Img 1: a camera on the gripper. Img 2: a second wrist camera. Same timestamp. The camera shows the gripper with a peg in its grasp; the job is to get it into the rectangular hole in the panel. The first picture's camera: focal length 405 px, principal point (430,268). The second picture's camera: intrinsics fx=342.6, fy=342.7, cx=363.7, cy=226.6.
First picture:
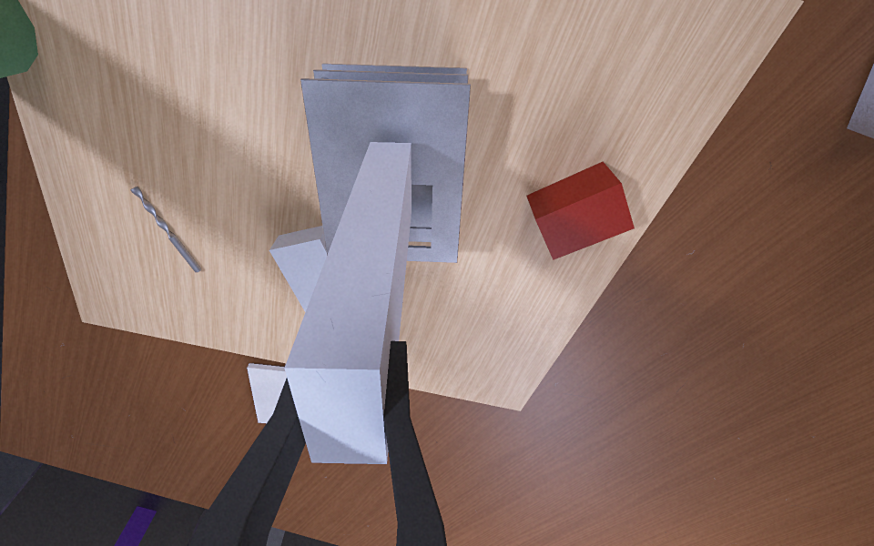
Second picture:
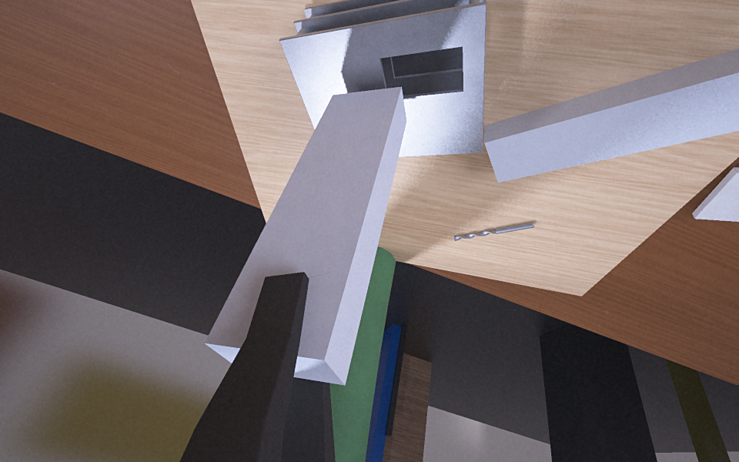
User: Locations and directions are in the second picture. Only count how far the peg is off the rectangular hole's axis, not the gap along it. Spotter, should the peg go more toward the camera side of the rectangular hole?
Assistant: Yes
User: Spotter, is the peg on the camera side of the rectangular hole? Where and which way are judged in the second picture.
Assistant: No
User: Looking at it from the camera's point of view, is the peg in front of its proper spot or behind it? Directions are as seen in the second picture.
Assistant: behind
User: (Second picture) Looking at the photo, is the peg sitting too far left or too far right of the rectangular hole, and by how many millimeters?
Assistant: Too far left, 22.0 mm
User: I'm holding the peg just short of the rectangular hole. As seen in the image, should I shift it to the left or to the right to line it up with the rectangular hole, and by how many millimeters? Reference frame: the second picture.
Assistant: To the right, 22.0 mm
